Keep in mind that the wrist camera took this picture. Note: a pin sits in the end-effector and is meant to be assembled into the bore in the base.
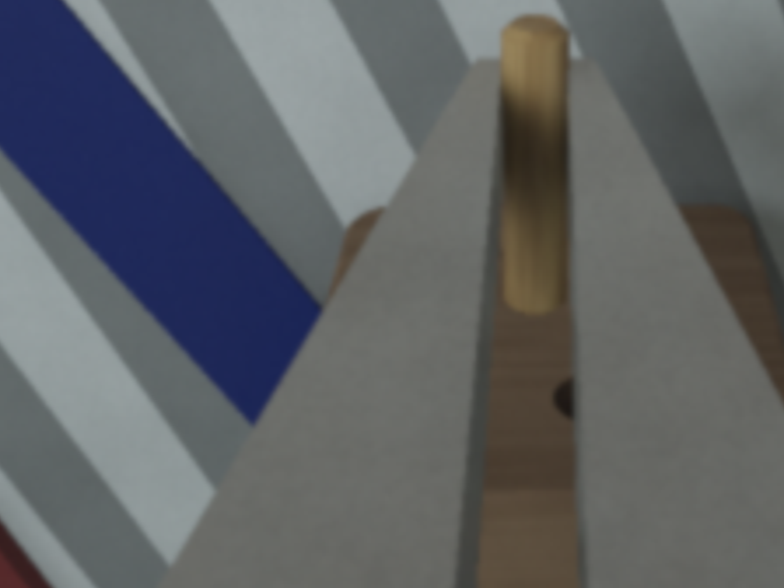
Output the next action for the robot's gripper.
Shift the pin 0.007 m to the right and 0.003 m away from the viewer. Then slide it straight in.
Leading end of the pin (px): [535, 302]
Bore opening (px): [588, 397]
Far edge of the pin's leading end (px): [536, 289]
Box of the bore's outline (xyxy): [553, 374, 623, 422]
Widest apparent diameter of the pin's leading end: 43 px
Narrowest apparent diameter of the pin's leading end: 26 px
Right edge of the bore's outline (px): [623, 397]
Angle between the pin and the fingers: 90°
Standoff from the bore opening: 0.017 m
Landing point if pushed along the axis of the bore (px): [536, 414]
